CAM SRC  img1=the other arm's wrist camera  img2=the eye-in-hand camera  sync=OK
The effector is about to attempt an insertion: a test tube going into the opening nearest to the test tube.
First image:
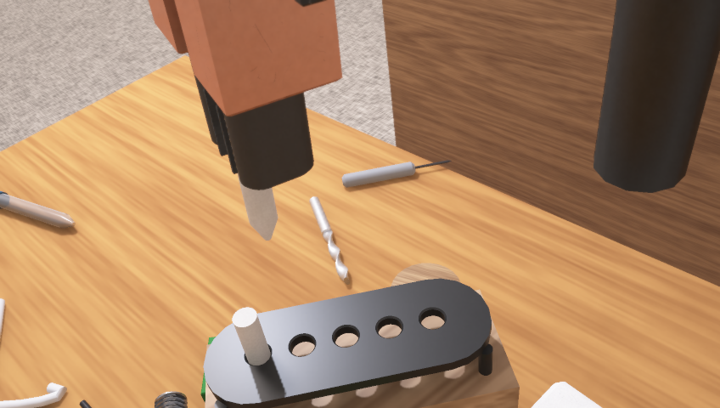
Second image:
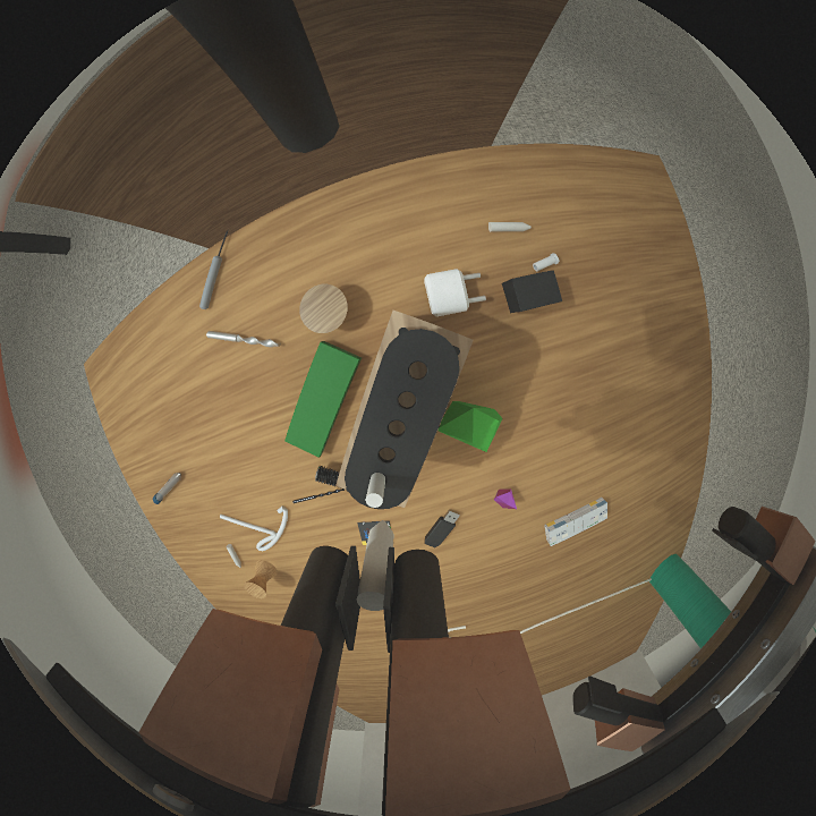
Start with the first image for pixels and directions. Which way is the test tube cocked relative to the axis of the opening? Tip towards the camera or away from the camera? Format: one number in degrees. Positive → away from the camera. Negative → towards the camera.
-1
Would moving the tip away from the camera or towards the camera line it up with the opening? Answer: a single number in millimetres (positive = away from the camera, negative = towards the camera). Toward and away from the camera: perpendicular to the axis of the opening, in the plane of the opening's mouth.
2
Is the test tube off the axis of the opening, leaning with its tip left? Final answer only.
yes
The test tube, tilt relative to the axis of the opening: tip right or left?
left
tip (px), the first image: (267,238)
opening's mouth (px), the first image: (302,344)
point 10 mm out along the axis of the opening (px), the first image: (297,327)
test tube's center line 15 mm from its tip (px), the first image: (259,199)
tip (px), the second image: (383,522)
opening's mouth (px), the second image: (386,455)
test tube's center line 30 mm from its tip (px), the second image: (375,581)
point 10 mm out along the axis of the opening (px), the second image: (385,464)
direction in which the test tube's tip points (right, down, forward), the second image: [0.00, -0.22, 0.98]
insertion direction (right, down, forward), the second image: [0.00, -0.26, 0.97]
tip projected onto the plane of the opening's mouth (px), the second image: (390,458)
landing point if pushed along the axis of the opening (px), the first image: (301,350)
